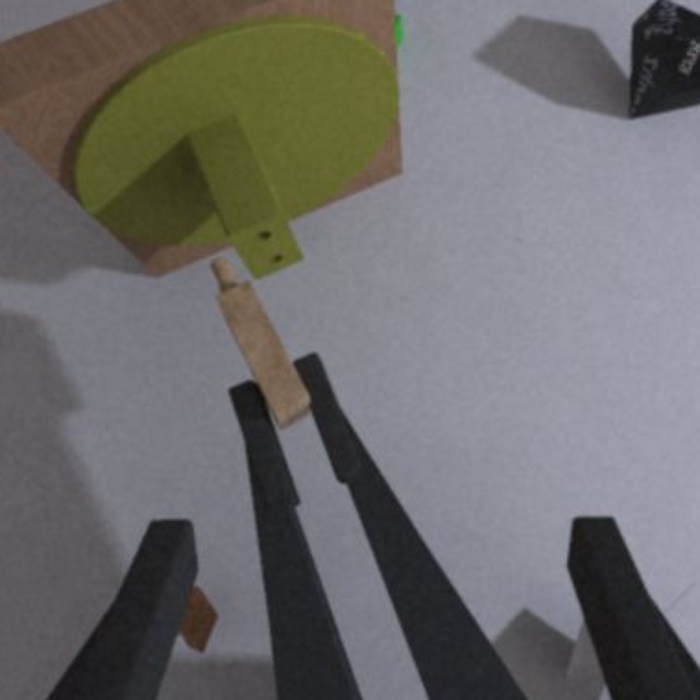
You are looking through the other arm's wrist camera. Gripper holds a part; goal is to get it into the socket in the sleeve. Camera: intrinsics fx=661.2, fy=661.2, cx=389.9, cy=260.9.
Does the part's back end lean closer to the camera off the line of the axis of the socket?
No
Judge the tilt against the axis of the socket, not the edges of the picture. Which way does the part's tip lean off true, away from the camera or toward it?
Toward
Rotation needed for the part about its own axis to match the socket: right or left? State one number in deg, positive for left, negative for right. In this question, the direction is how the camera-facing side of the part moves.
8
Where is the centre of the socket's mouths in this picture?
(268, 249)
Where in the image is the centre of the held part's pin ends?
(221, 271)
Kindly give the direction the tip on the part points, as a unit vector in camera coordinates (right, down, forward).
[-0.49, -0.83, 0.27]
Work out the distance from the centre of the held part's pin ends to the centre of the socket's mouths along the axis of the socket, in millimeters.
1.0
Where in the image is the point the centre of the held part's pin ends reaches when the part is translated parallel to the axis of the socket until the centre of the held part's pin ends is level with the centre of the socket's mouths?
(220, 269)
